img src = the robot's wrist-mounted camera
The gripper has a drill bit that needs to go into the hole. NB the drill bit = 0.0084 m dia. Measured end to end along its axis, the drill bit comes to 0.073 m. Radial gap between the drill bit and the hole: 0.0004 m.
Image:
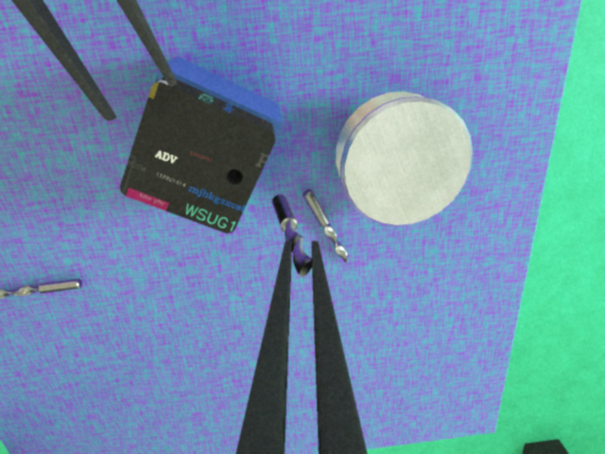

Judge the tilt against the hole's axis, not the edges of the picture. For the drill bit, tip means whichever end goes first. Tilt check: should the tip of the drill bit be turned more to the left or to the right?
right

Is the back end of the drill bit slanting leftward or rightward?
It slants rightward.

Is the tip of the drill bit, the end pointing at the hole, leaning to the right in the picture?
No

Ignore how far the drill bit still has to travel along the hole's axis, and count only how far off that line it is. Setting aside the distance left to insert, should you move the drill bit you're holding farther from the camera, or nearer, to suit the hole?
Nearer

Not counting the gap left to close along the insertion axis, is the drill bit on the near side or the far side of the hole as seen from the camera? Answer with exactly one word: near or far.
far

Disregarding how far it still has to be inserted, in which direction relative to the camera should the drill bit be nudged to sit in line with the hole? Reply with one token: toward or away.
toward

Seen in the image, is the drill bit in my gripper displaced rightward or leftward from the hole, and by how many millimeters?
Rightward, 25.2 mm

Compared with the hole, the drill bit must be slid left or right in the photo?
Left
